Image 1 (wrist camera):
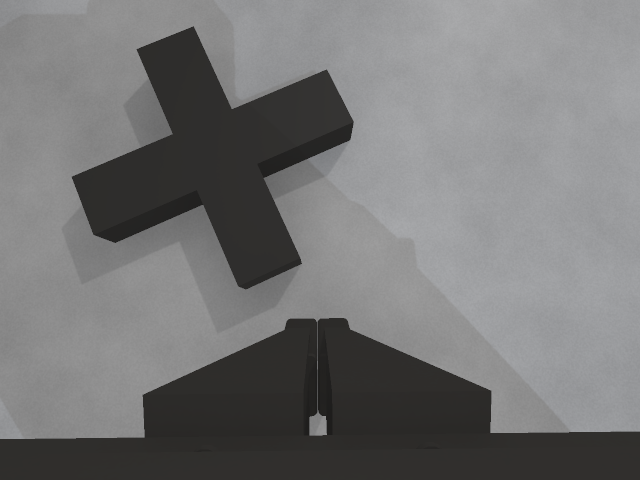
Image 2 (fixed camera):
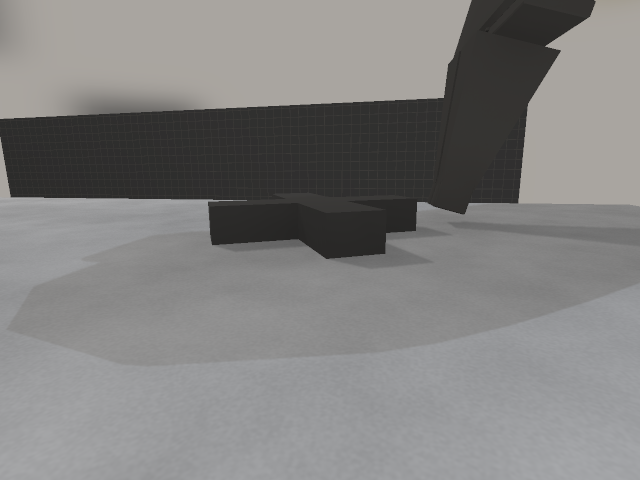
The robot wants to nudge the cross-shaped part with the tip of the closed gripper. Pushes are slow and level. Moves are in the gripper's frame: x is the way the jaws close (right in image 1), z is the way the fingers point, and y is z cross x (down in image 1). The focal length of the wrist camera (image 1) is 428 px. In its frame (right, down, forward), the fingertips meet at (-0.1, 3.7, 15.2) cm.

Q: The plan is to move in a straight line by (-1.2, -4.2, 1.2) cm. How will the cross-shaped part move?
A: It slides, and turns counterclockwise by about 5° (seen from above).
